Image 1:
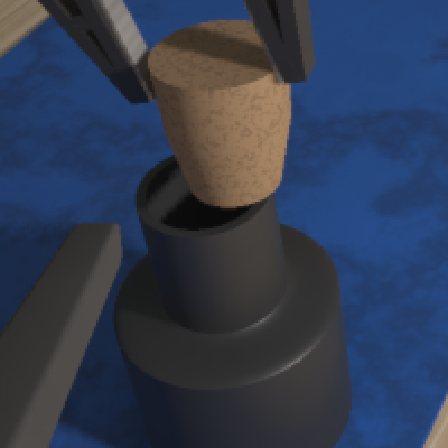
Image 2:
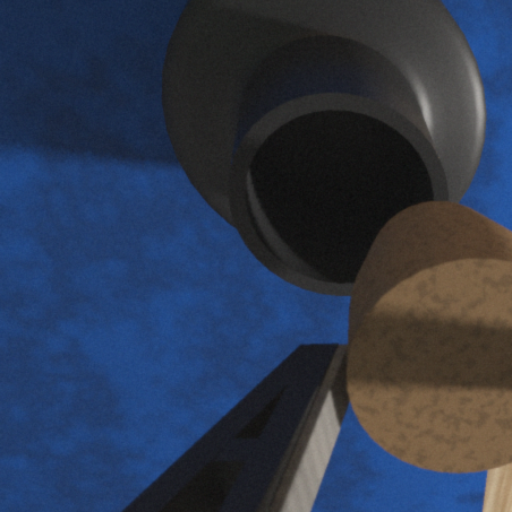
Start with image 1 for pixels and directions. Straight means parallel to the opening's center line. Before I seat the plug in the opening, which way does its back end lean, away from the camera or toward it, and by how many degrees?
Away from the camera, by 4 degrees.
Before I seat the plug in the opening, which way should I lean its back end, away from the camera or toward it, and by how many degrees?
Toward the camera, by 4 degrees.
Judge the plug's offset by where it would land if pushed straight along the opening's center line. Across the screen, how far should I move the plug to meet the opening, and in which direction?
7.6 mm to the left
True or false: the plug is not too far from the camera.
True
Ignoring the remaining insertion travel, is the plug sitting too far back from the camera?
No.
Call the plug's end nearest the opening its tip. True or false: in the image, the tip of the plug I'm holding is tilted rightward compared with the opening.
False
